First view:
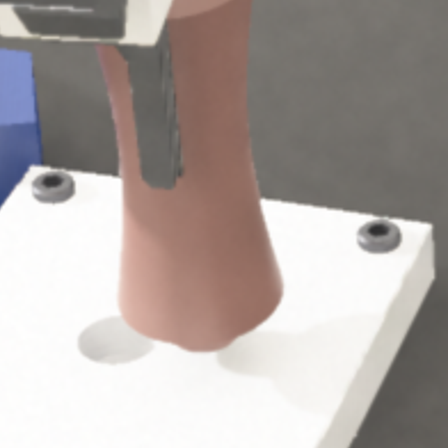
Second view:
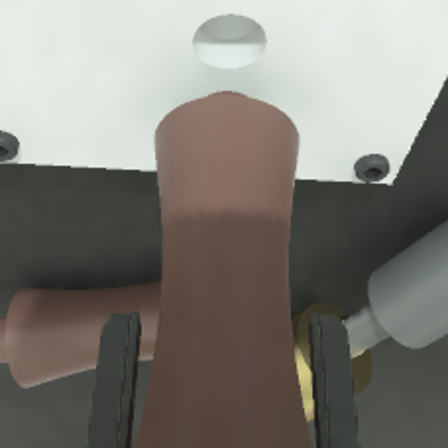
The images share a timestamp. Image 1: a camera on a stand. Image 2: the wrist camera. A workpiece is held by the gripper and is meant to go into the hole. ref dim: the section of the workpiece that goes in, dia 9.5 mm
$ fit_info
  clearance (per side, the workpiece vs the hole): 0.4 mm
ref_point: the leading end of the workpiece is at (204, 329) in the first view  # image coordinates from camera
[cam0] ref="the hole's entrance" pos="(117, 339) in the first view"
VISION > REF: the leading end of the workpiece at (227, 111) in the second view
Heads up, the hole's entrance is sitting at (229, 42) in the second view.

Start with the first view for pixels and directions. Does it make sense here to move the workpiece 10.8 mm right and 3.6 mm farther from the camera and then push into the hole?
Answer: No. That move goes the wrong way. Tilt the workpiece's rear end 2.6° farther from the camera, pivoting on its tip. Move the workpiece 10.8 mm left and 3.6 mm farther from the camera. Then guide it straight in.
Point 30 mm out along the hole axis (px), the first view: (94, 140)
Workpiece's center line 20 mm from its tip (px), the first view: (190, 202)
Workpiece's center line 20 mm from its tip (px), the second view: (225, 228)
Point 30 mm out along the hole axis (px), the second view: (240, 228)
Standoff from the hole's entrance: 2.8 mm
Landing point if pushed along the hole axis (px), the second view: (226, 97)
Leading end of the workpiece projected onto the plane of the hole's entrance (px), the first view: (206, 347)
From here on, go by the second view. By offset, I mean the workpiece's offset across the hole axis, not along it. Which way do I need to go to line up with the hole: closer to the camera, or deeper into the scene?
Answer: Closer to the camera.
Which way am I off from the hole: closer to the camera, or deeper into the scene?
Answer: Deeper into the scene.
